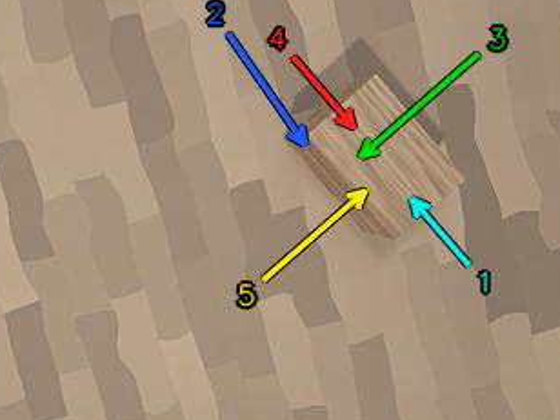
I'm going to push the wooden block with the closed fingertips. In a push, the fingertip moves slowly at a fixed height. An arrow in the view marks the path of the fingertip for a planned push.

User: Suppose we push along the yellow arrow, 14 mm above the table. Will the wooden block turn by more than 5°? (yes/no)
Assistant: yes
